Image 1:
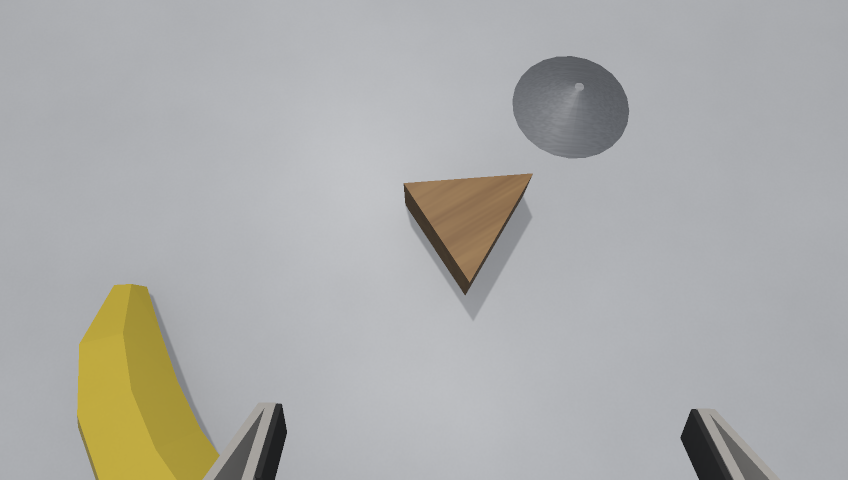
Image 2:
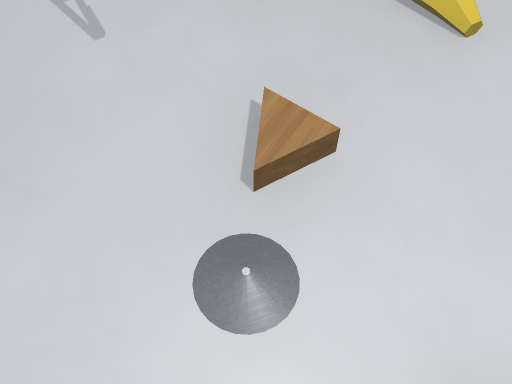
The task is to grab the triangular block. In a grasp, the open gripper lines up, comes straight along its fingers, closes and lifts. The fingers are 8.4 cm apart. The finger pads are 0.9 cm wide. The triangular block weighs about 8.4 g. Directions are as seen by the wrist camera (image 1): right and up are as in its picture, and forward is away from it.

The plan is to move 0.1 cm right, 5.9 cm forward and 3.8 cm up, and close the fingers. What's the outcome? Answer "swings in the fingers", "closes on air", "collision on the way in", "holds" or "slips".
slips

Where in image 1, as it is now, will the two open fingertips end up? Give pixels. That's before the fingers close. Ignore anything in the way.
(335, 237) and (601, 241)

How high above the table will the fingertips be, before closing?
1.7 cm
